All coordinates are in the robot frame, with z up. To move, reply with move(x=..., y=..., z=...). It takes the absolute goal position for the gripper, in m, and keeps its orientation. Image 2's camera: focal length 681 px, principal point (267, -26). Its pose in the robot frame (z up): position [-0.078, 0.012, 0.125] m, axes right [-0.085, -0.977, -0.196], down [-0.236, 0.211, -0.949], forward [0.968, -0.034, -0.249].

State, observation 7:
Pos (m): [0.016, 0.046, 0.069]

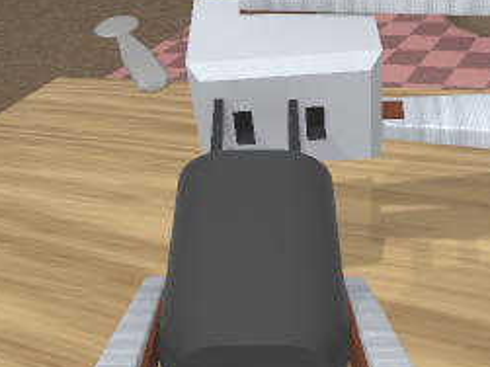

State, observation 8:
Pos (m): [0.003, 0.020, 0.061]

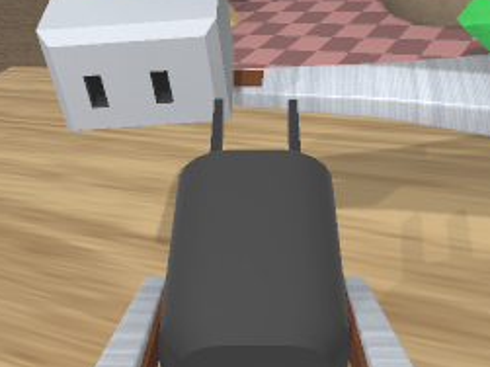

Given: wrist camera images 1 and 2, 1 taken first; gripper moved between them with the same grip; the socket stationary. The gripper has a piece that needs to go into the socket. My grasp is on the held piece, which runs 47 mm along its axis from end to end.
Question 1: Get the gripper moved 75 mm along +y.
move(x=0.003, y=0.095, z=0.061)

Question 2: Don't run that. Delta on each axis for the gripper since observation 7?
[-0.013, -0.026, -0.008]

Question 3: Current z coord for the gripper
0.061 m
